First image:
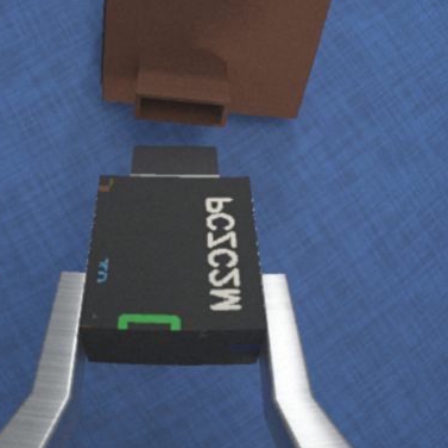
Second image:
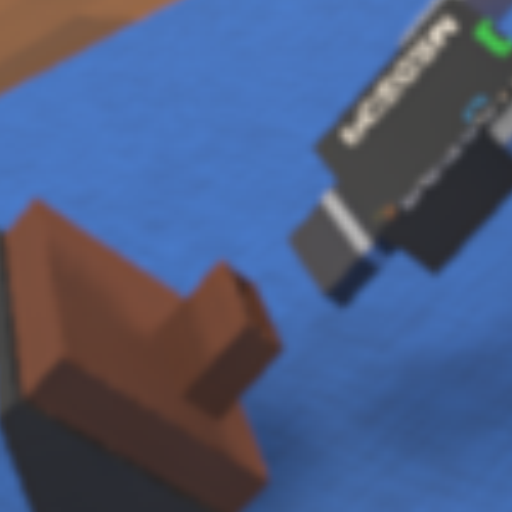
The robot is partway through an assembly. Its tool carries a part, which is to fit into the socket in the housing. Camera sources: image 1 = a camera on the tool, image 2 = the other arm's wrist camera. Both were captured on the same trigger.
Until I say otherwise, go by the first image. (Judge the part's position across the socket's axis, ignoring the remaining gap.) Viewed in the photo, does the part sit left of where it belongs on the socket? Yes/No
Yes

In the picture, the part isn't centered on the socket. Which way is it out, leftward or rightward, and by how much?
Leftward, 1.5 mm

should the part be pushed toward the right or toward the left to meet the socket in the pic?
toward the right

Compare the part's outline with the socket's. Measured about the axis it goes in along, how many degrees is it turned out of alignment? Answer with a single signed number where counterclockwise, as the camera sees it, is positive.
+6 degrees

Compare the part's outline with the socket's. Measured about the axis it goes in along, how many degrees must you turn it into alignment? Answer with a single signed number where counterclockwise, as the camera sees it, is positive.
-6 degrees

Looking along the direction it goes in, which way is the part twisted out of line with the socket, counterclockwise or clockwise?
It's twisted 6° counterclockwise out of line.

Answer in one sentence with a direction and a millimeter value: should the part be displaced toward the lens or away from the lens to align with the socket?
It should be displaced 5.2 mm toward the lens.

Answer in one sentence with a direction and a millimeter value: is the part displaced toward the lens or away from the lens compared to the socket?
It is displaced 5.2 mm away from the lens.
